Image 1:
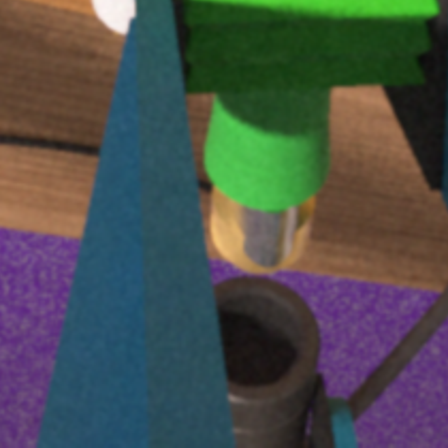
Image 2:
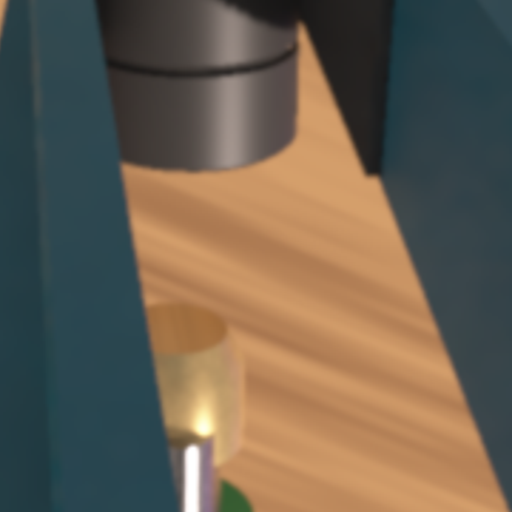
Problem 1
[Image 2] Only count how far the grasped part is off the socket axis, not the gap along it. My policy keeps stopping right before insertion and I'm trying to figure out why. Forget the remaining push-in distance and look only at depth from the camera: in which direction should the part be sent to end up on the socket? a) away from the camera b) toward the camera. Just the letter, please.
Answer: b
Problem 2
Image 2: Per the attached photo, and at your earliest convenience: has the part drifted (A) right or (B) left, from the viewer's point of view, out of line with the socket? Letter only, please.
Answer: B
